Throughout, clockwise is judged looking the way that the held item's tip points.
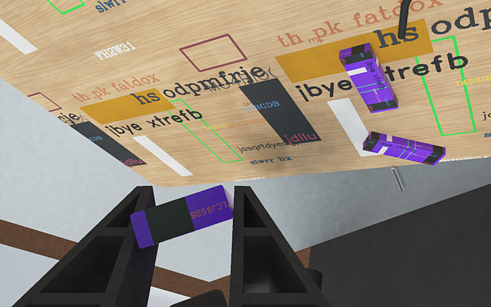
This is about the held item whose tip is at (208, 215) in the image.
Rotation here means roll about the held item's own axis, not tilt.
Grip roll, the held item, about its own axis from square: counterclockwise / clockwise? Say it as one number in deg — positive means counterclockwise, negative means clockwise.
18
